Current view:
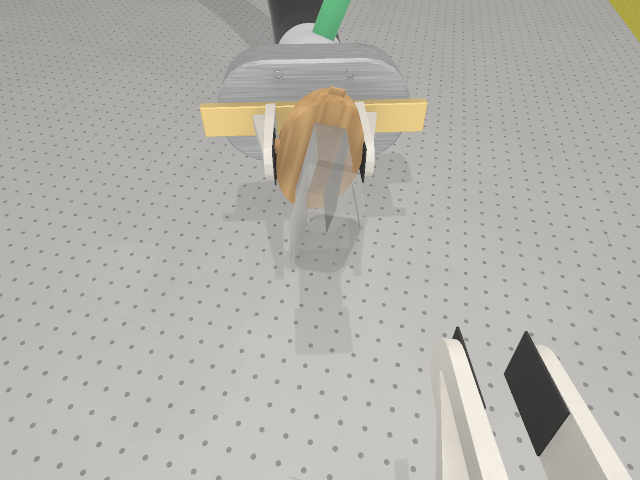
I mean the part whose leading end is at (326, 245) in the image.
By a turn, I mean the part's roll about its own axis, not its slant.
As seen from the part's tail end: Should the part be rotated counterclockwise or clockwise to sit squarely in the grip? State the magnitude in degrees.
Clockwise, 15°
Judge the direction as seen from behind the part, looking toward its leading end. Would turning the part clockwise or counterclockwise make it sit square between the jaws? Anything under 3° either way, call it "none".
Clockwise
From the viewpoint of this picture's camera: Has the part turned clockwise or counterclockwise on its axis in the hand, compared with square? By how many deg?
Clockwise, 15°
